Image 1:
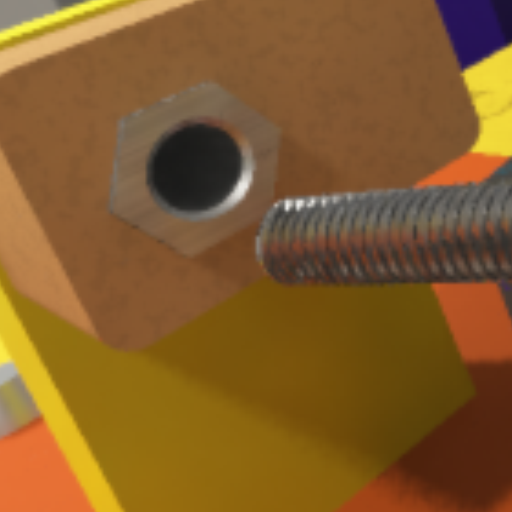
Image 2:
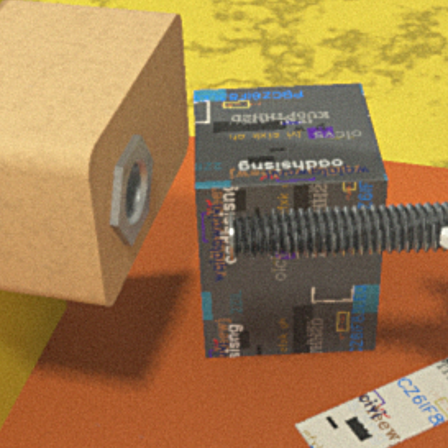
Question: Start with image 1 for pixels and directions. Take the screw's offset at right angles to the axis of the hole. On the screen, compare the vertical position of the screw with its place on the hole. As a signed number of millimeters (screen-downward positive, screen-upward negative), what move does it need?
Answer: -9.8 mm
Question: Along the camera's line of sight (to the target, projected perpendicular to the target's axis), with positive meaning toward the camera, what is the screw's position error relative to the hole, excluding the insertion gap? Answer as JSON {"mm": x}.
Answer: {"mm": -8.0}
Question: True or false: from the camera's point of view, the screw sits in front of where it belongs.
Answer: False
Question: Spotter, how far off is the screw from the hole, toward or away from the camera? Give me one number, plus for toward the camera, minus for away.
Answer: -8.0 mm
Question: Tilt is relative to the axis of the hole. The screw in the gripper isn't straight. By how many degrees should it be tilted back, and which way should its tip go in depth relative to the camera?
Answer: 12°, tip away from the camera
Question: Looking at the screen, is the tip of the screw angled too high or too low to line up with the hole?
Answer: Too low
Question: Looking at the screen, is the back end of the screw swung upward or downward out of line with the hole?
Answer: upward
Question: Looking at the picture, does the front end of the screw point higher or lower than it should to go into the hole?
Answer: lower
